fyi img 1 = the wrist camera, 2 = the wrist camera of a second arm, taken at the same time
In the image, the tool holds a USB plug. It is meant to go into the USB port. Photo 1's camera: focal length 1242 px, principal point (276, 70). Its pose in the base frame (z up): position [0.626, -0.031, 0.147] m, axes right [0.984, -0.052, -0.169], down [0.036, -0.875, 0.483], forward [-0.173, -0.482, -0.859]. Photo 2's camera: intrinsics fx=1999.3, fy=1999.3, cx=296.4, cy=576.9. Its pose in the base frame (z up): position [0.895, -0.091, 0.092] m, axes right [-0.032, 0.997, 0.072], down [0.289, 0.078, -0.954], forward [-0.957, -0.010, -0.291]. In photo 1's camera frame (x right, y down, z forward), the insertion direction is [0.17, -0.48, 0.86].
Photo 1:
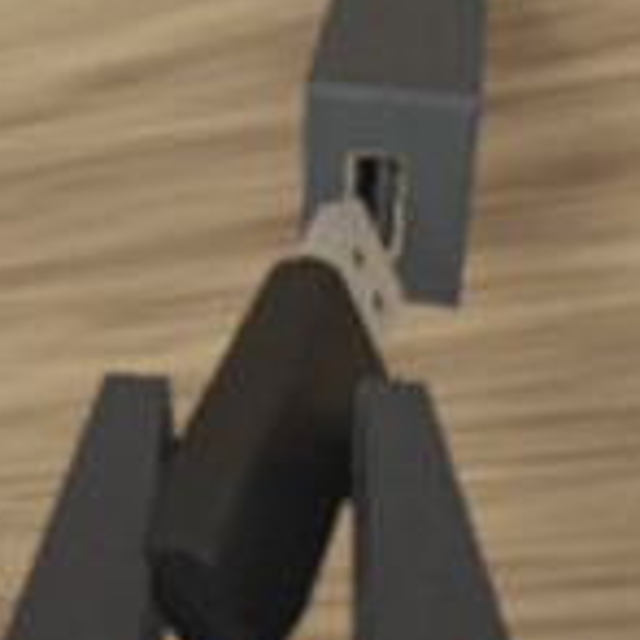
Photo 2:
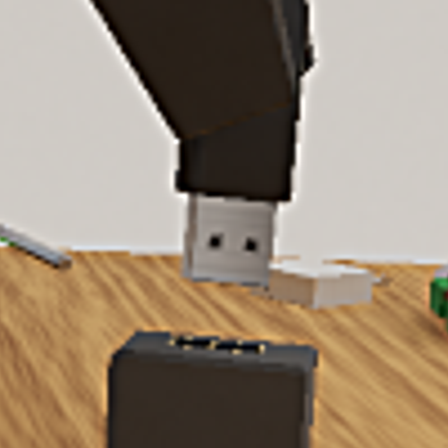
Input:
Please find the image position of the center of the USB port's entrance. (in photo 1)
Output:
(373, 205)

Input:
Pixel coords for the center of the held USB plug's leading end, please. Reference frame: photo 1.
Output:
(362, 250)

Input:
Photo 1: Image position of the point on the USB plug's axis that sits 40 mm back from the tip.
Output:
(223, 565)

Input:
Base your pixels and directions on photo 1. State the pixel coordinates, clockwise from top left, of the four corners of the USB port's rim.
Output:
(353, 154), (400, 158), (393, 254), (348, 249)

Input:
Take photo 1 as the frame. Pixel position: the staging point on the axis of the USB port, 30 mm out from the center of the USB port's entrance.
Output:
(338, 406)

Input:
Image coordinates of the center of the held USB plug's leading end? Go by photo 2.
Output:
(225, 284)

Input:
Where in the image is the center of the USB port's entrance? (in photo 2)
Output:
(216, 345)

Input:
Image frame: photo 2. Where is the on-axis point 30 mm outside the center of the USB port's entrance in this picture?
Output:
(230, 130)

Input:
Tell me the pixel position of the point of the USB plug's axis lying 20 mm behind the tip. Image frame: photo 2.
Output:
(237, 139)

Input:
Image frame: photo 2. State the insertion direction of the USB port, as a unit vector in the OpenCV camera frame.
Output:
[-0.07, 0.95, 0.29]

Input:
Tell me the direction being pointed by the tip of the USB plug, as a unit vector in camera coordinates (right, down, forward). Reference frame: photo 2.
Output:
[-0.09, 0.98, 0.15]

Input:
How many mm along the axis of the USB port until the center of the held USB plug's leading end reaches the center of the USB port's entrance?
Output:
8.8 mm

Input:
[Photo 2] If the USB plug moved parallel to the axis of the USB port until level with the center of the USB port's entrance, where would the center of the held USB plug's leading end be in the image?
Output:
(221, 345)

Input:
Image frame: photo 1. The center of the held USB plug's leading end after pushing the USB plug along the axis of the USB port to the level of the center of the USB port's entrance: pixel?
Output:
(371, 200)

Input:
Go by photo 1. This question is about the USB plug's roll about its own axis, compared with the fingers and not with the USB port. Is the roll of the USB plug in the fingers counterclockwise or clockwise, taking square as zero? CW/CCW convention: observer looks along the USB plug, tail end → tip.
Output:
counterclockwise

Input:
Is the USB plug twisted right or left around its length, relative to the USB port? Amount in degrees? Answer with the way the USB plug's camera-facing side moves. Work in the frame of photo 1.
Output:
left, 25°

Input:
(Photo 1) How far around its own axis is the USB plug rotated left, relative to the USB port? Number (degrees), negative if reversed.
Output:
25

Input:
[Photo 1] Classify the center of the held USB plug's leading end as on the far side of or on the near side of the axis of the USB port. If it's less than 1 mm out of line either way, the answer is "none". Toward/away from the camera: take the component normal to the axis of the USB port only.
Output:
none
